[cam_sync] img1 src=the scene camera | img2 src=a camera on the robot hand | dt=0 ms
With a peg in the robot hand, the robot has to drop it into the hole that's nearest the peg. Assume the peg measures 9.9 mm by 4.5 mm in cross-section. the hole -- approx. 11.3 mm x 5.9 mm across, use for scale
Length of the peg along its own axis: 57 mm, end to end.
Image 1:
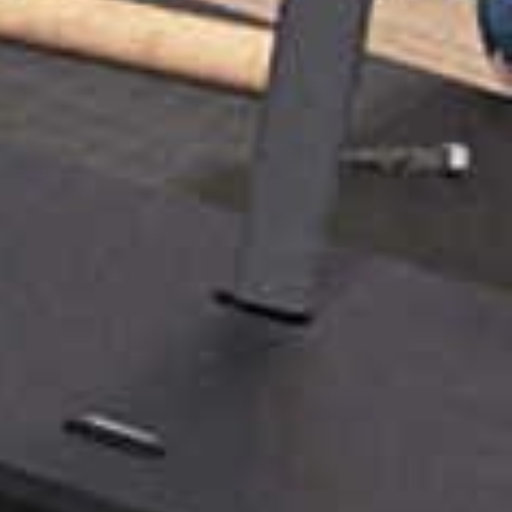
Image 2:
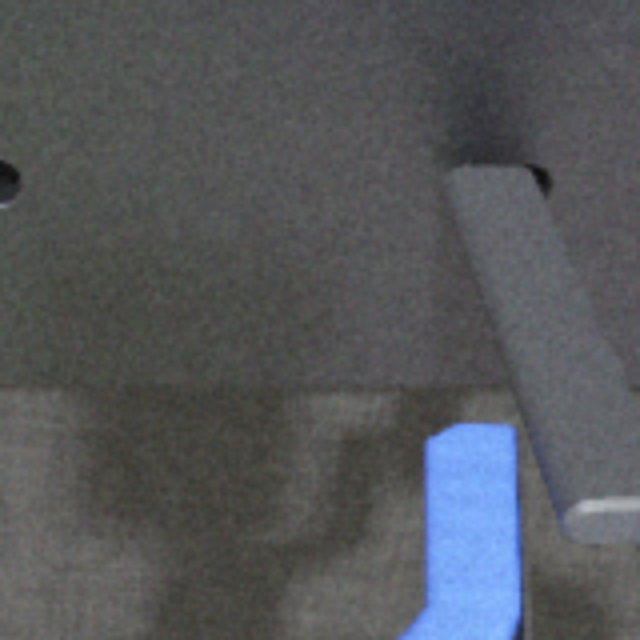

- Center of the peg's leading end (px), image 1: [274, 303]
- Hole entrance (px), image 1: [261, 306]
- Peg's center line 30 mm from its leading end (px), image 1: [316, 55]
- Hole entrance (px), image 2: [498, 189]
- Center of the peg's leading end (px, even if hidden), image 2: [486, 183]
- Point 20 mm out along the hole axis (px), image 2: [521, 311]
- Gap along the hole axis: 1 mm
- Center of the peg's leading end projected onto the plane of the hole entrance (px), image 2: [485, 174]
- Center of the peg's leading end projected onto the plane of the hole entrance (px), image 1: [270, 315]

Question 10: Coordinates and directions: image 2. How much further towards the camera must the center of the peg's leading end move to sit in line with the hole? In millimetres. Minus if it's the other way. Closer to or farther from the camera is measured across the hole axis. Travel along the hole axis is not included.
-2

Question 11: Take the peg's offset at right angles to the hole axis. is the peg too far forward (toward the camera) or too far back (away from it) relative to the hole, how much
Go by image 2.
too far forward, 2 mm

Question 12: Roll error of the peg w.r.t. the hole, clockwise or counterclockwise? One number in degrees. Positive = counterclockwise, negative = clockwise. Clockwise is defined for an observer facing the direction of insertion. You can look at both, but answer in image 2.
0

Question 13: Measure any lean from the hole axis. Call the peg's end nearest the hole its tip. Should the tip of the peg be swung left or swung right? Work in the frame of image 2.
It should be swung right.

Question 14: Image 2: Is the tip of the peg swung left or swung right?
It's swung left.

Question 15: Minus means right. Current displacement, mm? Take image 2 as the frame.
1 mm

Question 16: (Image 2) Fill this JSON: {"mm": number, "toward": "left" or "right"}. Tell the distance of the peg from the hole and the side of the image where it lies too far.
{"mm": 1, "toward": "left"}

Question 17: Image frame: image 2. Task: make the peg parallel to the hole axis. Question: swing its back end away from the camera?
Yes

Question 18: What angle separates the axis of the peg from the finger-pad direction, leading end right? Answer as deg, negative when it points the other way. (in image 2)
-8

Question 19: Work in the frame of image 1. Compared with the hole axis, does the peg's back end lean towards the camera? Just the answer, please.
Yes

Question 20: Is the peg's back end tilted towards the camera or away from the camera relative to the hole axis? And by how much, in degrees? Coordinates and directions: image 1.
Towards, 8°
